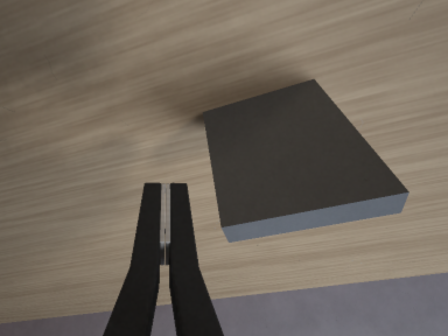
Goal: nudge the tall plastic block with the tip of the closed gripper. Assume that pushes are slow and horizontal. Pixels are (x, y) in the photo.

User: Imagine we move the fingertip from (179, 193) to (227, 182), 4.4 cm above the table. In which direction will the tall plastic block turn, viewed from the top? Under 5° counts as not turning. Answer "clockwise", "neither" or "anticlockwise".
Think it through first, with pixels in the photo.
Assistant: In the photo, it goes mostly right.
The center of mass is at (277, 149). Projected to the push's height, it's at (285, 169).
The push's line passes through the center of mass.
Pushing right, through the center of mass, slides it with almost no turn.
Answer: neither
